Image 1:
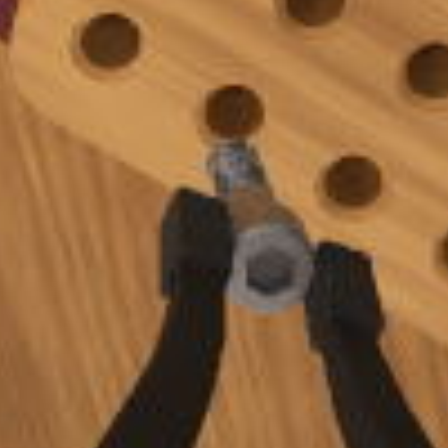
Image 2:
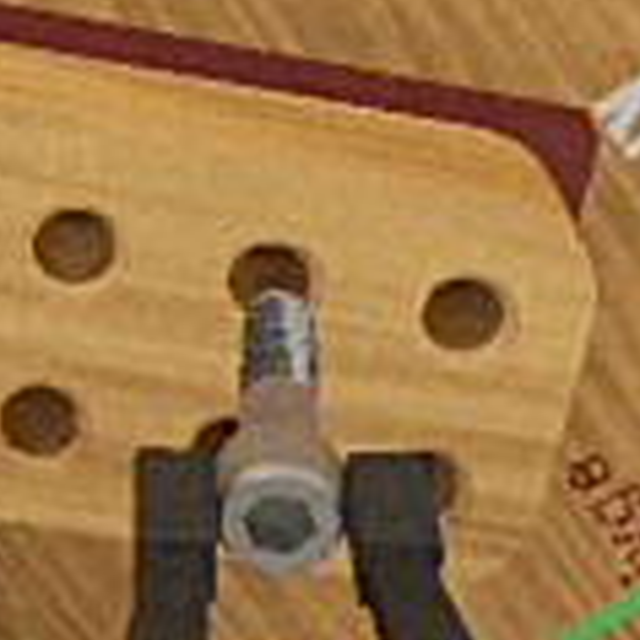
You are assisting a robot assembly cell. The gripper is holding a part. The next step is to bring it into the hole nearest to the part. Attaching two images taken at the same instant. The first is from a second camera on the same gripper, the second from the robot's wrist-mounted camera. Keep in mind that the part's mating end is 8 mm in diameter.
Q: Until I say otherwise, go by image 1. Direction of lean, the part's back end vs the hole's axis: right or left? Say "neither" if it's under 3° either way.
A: Right
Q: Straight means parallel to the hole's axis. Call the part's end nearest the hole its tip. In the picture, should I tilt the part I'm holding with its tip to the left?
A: No
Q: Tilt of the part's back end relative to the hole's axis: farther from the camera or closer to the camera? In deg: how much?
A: Closer, 4°
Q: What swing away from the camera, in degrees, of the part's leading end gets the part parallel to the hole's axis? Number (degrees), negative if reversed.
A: -4
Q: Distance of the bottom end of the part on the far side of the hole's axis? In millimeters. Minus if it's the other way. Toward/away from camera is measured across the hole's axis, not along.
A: 1
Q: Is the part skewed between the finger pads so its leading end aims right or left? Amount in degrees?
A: Left, 3°
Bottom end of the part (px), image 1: (233, 162)
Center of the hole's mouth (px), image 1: (234, 117)
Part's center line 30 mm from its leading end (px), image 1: (264, 254)
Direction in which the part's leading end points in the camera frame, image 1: [-0.09, -0.21, 0.97]
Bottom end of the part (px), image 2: (278, 321)
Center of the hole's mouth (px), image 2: (270, 287)
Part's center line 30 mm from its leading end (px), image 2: (279, 492)
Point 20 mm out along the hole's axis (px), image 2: (281, 370)
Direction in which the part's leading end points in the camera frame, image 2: [0.06, -0.39, 0.92]
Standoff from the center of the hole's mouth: 12 mm
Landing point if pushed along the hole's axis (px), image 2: (271, 274)
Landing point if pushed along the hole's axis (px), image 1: (229, 126)
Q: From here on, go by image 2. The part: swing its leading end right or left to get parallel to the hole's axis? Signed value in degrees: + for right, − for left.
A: -4
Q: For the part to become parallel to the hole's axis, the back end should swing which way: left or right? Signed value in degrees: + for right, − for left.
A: 4
